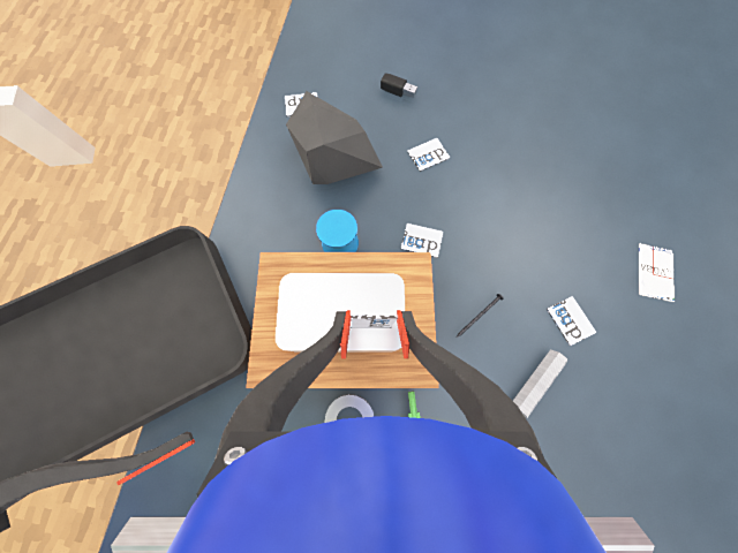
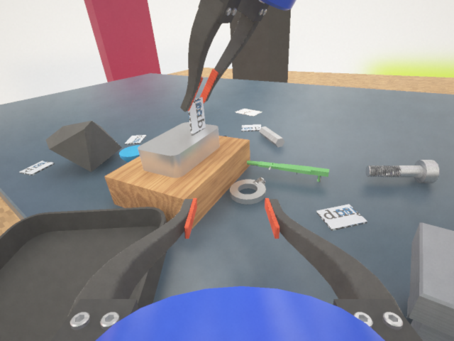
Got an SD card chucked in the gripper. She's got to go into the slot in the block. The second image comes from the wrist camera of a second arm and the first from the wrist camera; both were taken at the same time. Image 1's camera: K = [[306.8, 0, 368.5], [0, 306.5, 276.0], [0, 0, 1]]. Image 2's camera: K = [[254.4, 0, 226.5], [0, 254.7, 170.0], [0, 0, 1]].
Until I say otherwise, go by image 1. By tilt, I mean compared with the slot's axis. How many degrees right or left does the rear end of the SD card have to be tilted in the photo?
3° left.
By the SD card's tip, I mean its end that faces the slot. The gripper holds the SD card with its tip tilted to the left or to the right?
The tip is tilted to the left.
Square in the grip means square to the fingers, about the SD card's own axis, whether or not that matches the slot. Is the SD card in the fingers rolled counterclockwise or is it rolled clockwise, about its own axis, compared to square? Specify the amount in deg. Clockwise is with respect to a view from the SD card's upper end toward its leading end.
0°
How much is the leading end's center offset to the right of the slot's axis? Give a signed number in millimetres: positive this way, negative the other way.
-0.3
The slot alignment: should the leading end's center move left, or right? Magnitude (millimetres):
right, 0.3 mm
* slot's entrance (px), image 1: [371, 325]
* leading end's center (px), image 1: [370, 325]
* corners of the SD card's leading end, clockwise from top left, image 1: [350, 324], [390, 324], [390, 327], [350, 327]
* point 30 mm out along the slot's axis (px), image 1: [371, 318]
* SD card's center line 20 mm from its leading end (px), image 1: [372, 320]
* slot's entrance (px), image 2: [198, 131]
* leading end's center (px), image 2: [198, 130]
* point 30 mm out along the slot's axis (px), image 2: [194, 102]
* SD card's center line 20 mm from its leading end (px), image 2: [196, 111]
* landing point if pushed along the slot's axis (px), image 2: [198, 131]
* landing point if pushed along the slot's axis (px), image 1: [370, 326]
